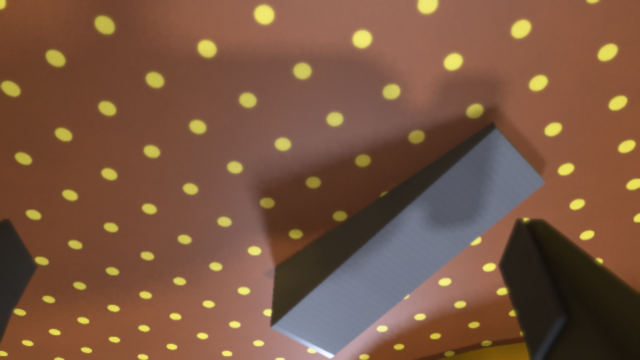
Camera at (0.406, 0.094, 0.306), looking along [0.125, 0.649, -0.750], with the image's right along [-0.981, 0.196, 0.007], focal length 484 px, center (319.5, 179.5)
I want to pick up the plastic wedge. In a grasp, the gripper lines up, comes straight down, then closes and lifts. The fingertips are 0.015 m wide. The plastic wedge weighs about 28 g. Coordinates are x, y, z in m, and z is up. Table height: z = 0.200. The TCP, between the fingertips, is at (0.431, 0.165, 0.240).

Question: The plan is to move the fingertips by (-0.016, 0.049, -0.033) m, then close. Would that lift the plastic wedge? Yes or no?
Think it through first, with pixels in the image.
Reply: Open fingertips: (209, 257) and (517, 257)
Their height above the table: 0.007 m
Way in: clear.
The fingers overlap it by 0.014 m from their tips.
Width at the pads: 0.043 m
Once gripped, the pads press on it about 5° from head-on.
Weight: about 28 g
Center of mass: (372, 261), 0.002 m horizontally from the middle of where it's gripped
The pads can hold that.
Answer: Yes

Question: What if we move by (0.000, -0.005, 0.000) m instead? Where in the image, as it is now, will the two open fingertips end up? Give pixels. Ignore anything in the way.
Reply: (10, 227) and (507, 227)
